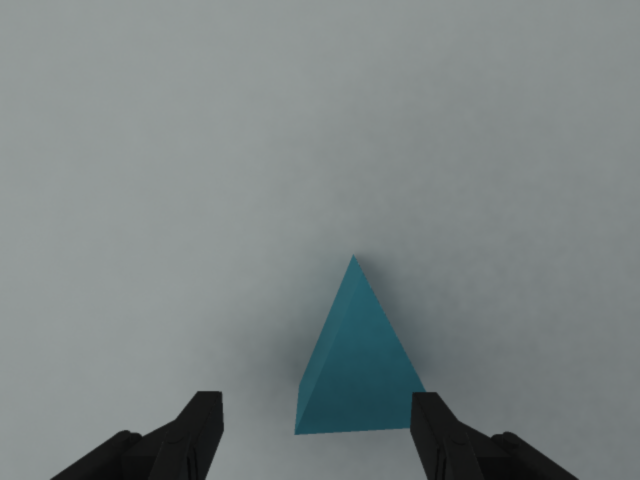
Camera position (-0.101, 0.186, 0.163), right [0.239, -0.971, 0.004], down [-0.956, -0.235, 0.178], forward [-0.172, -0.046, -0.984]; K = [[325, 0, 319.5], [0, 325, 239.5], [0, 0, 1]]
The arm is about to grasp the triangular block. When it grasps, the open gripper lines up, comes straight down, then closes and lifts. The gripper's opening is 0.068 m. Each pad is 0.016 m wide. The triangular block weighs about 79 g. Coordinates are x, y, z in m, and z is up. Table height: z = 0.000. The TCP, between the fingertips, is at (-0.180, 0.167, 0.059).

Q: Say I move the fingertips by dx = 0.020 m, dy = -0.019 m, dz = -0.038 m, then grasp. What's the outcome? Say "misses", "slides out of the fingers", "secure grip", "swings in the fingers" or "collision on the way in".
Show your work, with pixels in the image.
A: Open fingertips: (293, 327) and (438, 328)
Their height above the table: 0.021 m
Way in: clear.
The fingers overlap it by 0.015 m from their tips.
Width at the pads: 0.034 m
Once gripped, the pads press on it about 25° from head-on.
Weight: about 79 g
Center of mass: (361, 359), 0.018 m horizontally from the middle of where it's gripped
The pads can hold that.
Answer: secure grip
